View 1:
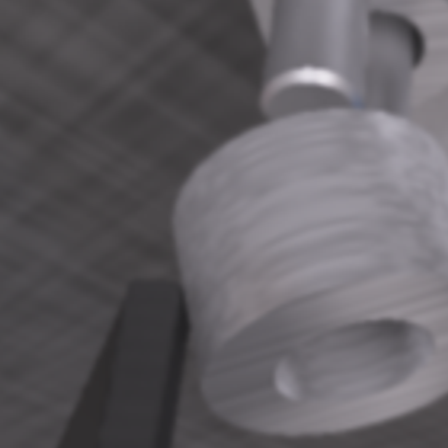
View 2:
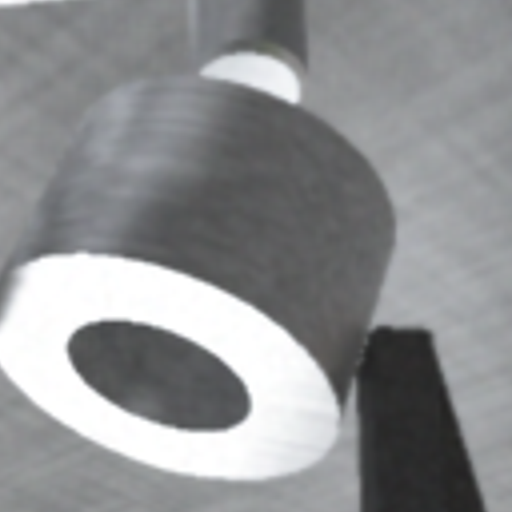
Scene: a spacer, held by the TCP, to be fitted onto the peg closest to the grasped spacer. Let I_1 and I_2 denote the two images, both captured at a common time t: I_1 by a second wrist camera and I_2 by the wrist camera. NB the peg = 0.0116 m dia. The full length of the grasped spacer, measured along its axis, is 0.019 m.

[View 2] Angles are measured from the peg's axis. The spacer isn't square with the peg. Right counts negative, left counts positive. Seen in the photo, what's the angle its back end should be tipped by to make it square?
-16°

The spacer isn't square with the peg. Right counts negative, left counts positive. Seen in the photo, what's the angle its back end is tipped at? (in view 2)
16°

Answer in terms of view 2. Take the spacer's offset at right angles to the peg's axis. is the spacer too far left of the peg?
yes

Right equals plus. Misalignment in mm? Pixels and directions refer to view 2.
-1 mm

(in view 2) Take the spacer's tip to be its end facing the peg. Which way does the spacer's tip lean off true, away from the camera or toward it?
Away
